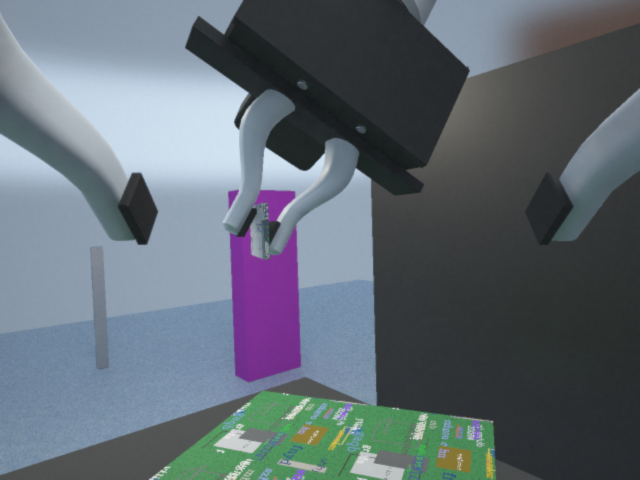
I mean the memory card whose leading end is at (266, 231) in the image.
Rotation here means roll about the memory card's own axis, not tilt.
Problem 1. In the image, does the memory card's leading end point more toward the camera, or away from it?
toward
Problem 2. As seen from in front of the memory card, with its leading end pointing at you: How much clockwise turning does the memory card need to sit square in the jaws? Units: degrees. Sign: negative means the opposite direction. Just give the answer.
30.6
